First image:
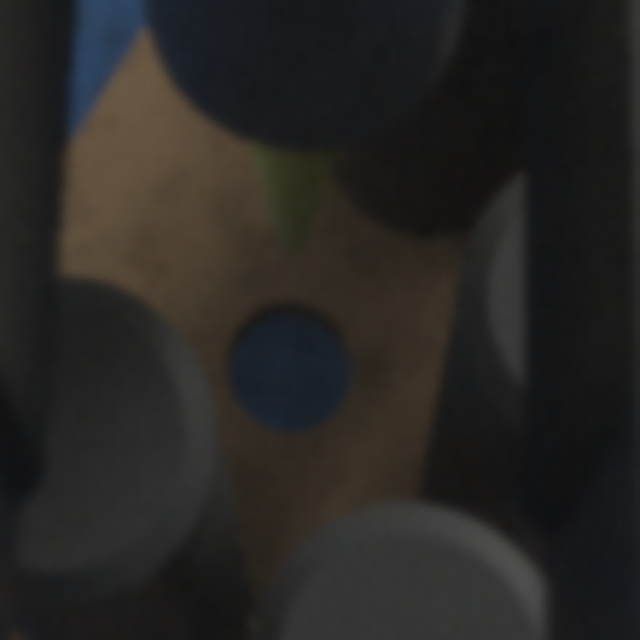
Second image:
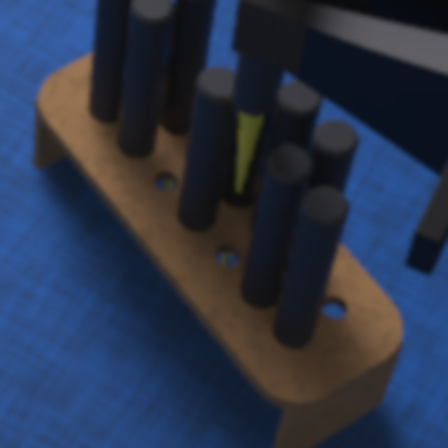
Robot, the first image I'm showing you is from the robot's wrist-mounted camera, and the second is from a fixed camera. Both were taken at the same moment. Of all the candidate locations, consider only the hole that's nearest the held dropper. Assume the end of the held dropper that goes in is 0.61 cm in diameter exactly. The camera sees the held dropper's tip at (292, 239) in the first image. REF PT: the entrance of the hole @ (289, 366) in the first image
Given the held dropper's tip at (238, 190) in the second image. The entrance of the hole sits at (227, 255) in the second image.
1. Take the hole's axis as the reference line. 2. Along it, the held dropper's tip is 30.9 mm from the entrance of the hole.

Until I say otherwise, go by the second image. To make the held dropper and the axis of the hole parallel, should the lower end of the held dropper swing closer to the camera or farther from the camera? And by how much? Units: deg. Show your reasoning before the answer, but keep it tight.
If it were straight, the held dropper would be seen about 33° from end-on
It's seen about 35° from end-on
Its top leans 35 - 33 = 2° farther from the camera, so its lower end points closer to the camera
Final answer: Farther, 2 degrees
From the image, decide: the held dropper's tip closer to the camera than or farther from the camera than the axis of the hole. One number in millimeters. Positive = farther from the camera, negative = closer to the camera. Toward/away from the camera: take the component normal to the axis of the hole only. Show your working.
Lower end at (238, 190), hole at (227, 255)
Gap along the axis ≈ 30.9 mm
Pushed straight in, it lands at (226, 252)
Its miss has a component of 1.8 px farther from the camera
Scale that way ≈ 3.22 px/mm
Offset = 1.8 / 3.22 = 0.6 mm
Final answer: 0.6
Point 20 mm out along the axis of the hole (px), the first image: (284, 298)
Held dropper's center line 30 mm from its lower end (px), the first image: (298, 61)
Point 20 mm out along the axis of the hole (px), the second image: (236, 215)
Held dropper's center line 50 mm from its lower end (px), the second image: (259, 70)
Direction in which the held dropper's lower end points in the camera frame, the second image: [-0.01, 0.58, 0.82]
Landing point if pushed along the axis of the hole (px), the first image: (297, 352)
